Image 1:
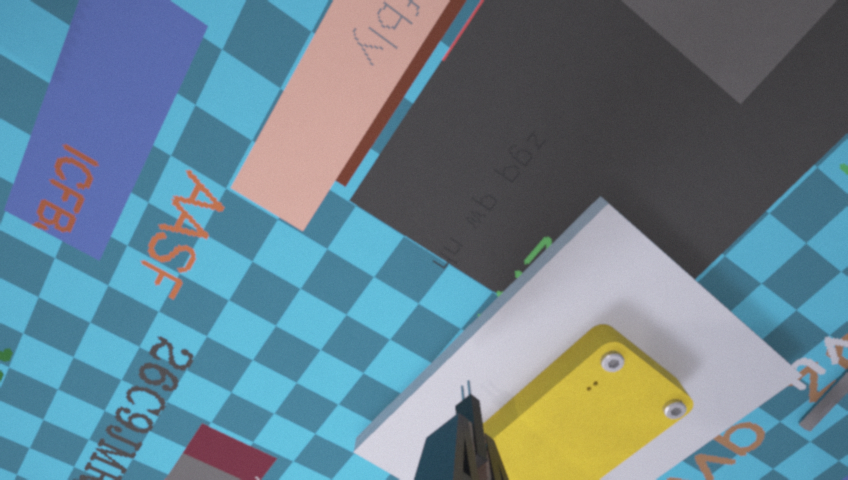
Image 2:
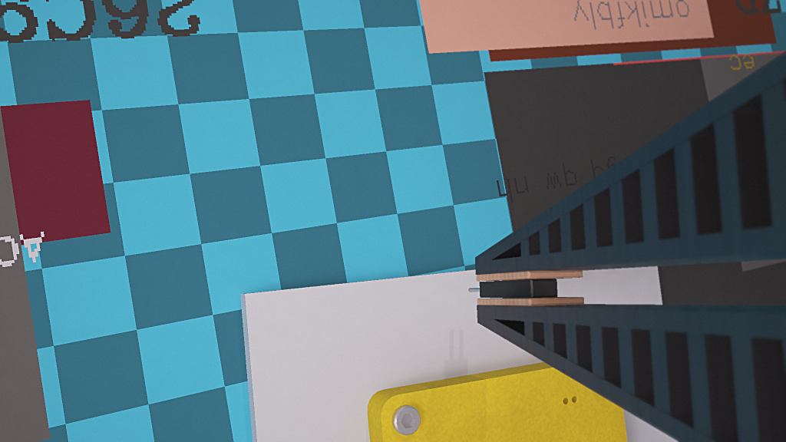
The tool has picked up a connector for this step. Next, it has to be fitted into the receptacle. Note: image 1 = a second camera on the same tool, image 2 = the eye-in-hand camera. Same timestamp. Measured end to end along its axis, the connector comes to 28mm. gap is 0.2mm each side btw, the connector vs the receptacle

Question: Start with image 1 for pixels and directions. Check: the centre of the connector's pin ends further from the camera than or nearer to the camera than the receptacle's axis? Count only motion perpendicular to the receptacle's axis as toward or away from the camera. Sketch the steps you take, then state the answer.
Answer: Image 1: leading end at [465, 384], receptacle at [592, 386]
Image 2: leading end at [475, 289], receptacle at [570, 400]
Let g be the gap along the axis, d the offset away from image 1's camera, and s the offset to the right in image 1
s ≈ -35.0 mm
In image 1 it looks -12.5 mm out along the axis: 0.69 g + 0.71 d + 0.12 s = -12.5
In image 2 it looks -19.6 mm across the axis (down is positive): 0.97 d + 0.24 s = -19.6
Solving: g = -0.1 mm, d = -11.5 mm
Final answer: nearer

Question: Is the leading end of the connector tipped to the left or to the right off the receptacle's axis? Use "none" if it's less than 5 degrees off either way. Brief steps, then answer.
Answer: Leading end at [465, 384]
10 mm back along its center line: [467, 408]
If it were straight, that would be at [467, 408]
The difference has a component of 0.0 px to the left
At about 3.68 px/mm, that's 0.0 / 3.68 = 0.0 mm
Its back end leans asin(0.0 / 10) = 0° that way
Final answer: none

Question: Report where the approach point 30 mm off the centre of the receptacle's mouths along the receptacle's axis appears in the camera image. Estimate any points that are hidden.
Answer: [632, 473]

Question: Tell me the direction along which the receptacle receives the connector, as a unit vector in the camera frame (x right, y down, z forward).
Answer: [0.00, -0.40, 0.92]

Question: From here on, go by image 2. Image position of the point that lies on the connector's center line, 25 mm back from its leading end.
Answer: [535, 288]

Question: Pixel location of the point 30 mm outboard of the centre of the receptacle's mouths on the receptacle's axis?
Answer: [661, 421]

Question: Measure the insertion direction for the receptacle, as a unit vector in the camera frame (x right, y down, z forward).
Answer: [-0.37, 0.11, 0.92]

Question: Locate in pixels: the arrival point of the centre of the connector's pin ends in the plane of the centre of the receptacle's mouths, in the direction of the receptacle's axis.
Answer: [474, 289]

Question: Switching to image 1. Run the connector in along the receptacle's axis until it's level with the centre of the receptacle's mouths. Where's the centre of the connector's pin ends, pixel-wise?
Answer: [465, 383]

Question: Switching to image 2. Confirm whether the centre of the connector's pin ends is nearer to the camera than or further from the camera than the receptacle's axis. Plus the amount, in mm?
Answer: nearer, 28.9 mm

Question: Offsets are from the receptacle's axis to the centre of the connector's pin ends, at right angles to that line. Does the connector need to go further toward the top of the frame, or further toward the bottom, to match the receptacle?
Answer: Further toward the bottom

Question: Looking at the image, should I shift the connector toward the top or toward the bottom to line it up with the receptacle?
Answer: Shift it toward the bottom of the image.
